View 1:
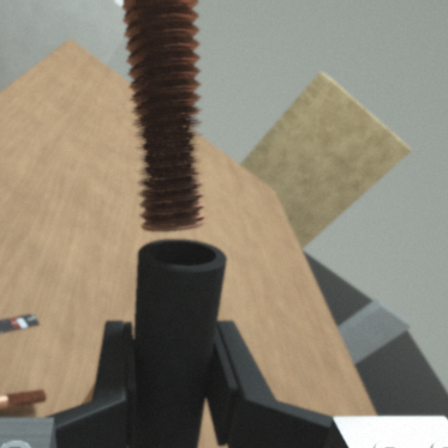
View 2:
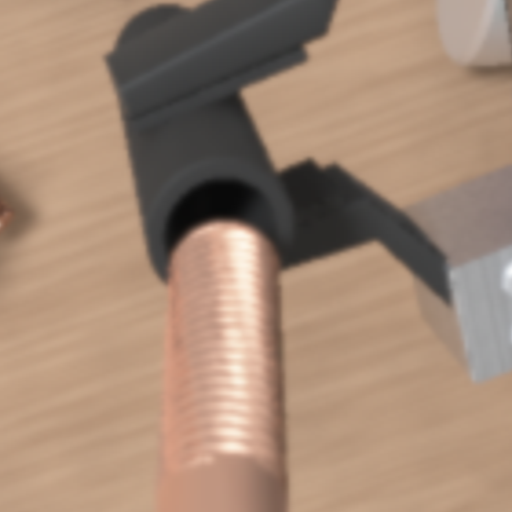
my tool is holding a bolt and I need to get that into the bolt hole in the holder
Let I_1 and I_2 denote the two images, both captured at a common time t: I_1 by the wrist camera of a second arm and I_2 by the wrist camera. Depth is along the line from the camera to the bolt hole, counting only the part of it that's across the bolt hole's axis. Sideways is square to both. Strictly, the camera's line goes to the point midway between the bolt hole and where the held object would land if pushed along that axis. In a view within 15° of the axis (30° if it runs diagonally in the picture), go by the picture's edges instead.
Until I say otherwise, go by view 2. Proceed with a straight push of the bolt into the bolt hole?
Not yet. Swing the bolt's tail end 9° to the right and 7° nearer to the camera, pivoting on its tip. Move the bolt 1 mm to the right and 2 mm nearer to the camera. Then push it straight in.
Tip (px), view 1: (172, 226)
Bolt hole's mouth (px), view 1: (182, 252)
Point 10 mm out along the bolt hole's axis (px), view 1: (187, 198)
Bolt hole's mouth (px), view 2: (220, 234)
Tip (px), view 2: (224, 270)
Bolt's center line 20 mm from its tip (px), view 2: (223, 381)
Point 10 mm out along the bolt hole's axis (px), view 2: (231, 269)
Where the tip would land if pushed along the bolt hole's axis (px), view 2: (219, 253)
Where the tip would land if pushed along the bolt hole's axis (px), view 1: (170, 251)
